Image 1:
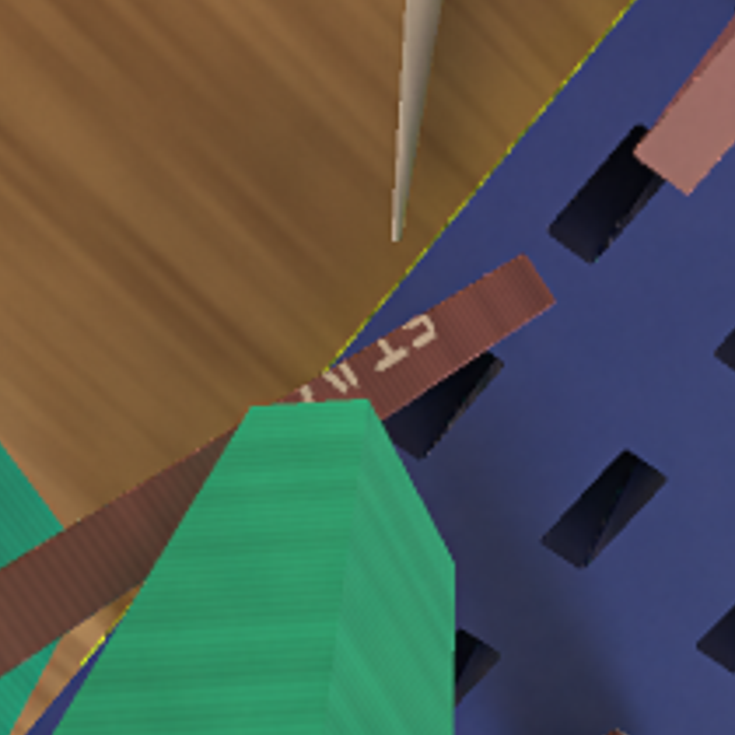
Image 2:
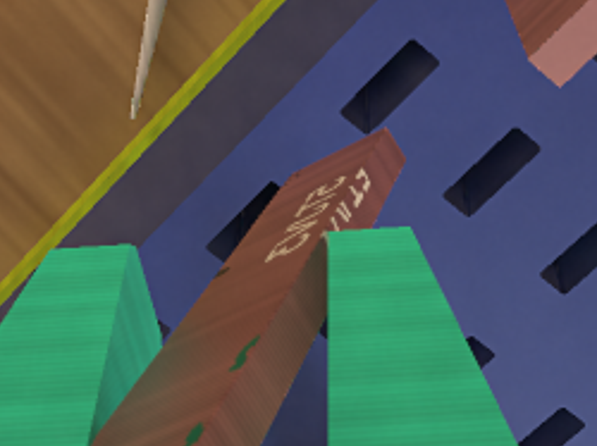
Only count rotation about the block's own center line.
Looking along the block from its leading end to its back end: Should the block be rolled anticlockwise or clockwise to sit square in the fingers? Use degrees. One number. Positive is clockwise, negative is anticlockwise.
-28

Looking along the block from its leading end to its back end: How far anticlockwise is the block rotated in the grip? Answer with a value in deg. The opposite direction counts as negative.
-28

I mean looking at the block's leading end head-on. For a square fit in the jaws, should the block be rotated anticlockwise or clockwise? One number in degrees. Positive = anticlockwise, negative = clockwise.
+28
